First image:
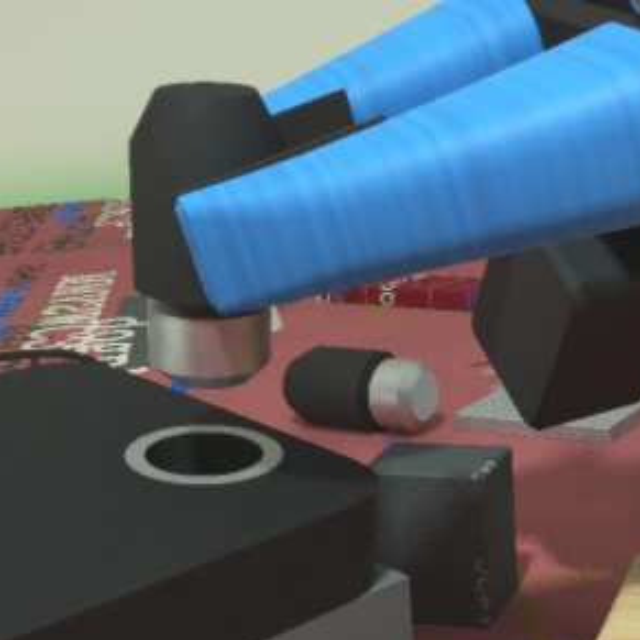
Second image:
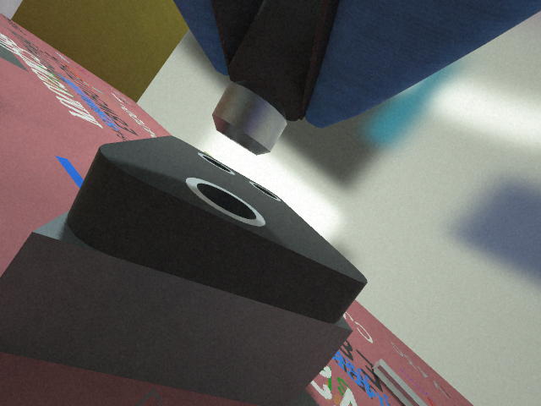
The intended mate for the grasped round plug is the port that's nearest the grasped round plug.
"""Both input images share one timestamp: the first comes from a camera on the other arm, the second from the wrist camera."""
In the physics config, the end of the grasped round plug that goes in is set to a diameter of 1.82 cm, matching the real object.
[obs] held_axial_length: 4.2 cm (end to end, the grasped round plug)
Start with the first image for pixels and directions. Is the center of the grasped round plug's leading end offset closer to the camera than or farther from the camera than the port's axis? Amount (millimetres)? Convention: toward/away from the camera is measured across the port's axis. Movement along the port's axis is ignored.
6.0 mm closer

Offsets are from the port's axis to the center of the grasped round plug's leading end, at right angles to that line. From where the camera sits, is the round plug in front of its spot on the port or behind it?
in front

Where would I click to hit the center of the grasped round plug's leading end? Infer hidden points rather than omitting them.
[210, 375]

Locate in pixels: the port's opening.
[204, 453]

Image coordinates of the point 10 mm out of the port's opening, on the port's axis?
[203, 393]

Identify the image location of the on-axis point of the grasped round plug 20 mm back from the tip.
[208, 243]

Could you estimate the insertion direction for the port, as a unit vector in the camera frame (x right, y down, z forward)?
[-0.01, 0.91, 0.41]

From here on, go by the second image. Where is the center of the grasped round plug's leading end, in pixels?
[237, 143]

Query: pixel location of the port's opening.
[227, 200]

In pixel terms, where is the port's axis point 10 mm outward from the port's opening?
[245, 170]

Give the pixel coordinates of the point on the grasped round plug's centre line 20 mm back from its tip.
[275, 76]

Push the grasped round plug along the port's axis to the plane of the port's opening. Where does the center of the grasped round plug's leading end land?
[210, 189]

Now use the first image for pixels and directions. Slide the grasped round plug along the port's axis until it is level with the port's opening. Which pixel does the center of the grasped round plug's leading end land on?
[211, 468]

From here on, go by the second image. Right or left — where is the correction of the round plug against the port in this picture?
Right

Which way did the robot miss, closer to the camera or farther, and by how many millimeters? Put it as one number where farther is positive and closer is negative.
+2.0 mm

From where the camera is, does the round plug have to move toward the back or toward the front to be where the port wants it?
front
